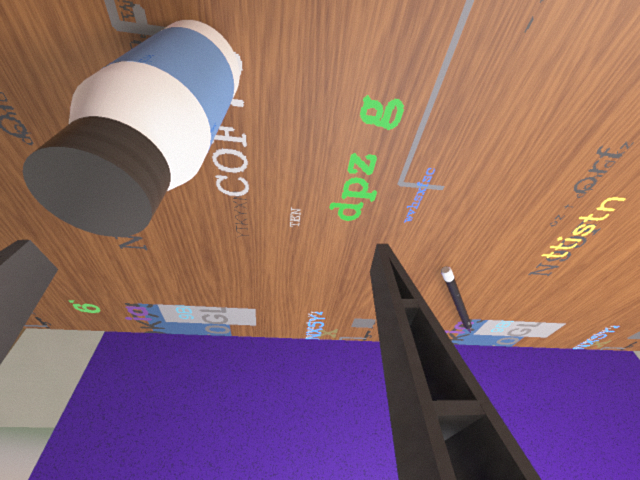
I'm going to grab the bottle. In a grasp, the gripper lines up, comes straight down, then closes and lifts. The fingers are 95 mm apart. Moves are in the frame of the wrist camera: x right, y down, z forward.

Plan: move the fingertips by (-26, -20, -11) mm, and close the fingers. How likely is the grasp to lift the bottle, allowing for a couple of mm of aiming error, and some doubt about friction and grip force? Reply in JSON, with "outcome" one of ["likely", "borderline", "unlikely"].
{"outcome": "likely"}

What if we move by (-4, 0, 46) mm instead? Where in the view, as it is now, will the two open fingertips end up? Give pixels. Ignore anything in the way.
(132, 250) and (346, 251)

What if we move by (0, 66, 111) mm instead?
(200, 346) and (343, 345)

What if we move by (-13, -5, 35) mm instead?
(93, 238) and (327, 240)

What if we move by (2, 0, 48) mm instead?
(148, 250) and (358, 252)

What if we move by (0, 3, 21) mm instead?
(99, 260) and (362, 262)

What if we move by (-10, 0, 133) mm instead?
(198, 246) and (327, 247)

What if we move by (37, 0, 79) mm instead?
(243, 248) and (412, 249)

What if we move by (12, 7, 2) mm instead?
(93, 277) and (411, 279)
